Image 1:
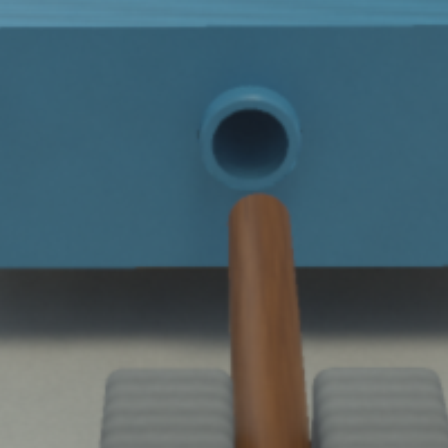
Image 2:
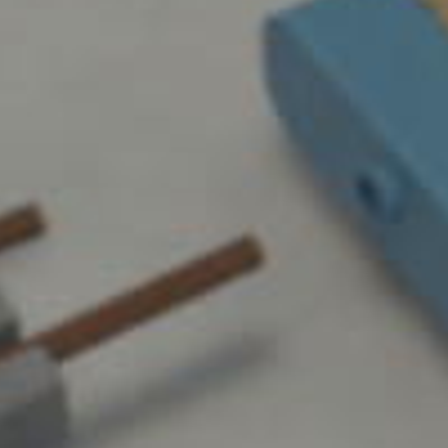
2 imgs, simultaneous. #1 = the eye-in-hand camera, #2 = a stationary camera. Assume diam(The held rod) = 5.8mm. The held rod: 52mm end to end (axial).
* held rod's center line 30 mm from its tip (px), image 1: (268, 381)
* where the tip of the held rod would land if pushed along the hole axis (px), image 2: (371, 194)
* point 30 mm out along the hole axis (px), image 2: (206, 275)
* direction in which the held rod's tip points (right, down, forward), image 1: [0.01, -0.50, 0.87]
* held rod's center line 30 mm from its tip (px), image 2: (85, 331)
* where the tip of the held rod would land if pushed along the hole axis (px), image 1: (254, 135)
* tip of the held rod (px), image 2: (255, 250)
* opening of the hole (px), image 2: (370, 197)
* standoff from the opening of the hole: 0.021 m
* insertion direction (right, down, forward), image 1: [0.01, -0.50, 0.87]
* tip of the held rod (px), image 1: (259, 222)
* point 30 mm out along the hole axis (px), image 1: (256, 272)
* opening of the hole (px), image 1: (250, 144)
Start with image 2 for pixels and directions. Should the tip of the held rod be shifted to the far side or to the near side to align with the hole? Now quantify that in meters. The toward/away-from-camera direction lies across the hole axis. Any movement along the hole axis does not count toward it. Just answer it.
far side, 0.001 m
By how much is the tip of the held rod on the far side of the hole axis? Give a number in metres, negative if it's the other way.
-0.001
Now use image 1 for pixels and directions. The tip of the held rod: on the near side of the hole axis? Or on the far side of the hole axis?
near side
